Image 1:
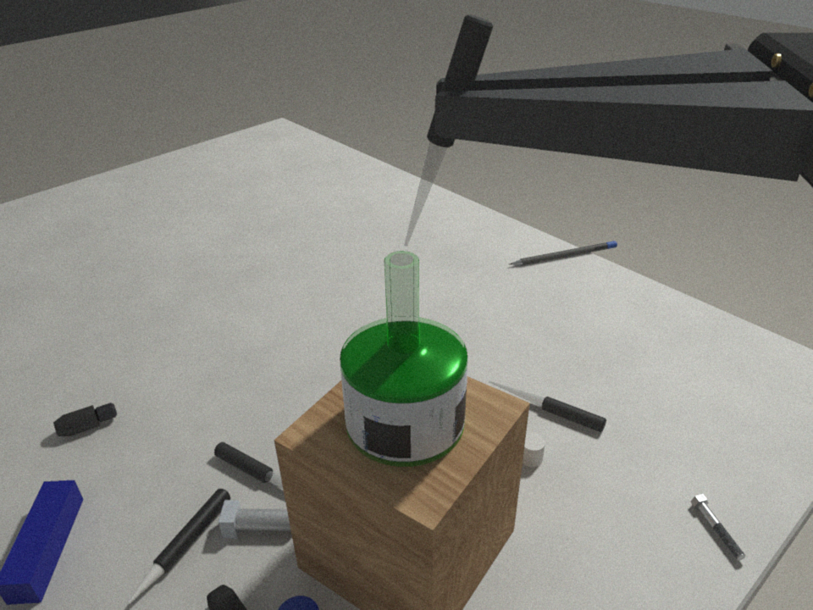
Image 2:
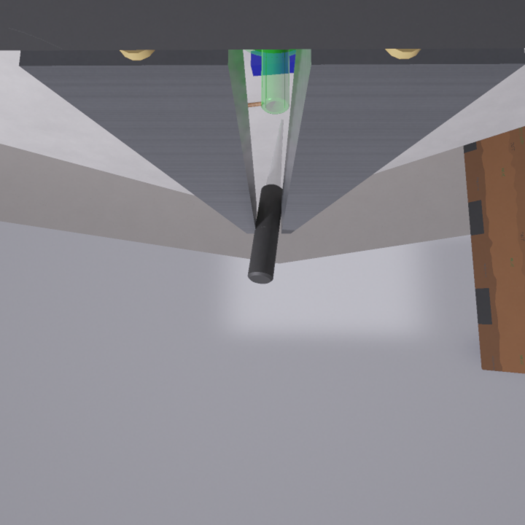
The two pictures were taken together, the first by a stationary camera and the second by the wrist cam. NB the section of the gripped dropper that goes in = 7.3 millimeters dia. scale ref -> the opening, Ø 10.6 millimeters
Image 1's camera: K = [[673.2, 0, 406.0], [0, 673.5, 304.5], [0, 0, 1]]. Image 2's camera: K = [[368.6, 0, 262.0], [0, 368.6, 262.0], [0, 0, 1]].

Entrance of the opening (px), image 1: (401, 259)
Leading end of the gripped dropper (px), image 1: (405, 245)
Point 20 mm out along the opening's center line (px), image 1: (400, 218)
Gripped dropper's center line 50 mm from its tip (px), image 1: (442, 133)
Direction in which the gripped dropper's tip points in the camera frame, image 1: [-0.29, 0.83, 0.48]
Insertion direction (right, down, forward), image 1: [0.02, 0.81, 0.58]
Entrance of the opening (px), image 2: (275, 106)
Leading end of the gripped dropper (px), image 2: (282, 120)
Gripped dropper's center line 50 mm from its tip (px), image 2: (271, 196)
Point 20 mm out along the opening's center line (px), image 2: (275, 141)
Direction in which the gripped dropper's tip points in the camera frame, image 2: [0.12, -0.89, 0.44]
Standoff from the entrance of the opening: 9 mm
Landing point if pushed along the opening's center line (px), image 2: (282, 104)
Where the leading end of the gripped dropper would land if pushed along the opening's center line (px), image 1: (406, 264)

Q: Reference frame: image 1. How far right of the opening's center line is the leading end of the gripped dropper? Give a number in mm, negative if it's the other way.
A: 2

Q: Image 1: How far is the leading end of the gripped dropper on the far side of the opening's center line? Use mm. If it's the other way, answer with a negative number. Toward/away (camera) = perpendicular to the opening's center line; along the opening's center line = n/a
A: -4

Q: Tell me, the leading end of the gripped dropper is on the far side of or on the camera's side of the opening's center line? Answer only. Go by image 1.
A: Camera's side

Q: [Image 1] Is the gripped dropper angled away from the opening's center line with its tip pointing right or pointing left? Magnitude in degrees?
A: Left, 18 degrees

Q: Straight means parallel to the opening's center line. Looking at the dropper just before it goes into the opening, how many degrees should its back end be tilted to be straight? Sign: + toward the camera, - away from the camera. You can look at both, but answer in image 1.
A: +5°

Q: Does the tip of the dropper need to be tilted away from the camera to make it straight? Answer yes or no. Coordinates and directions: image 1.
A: yes
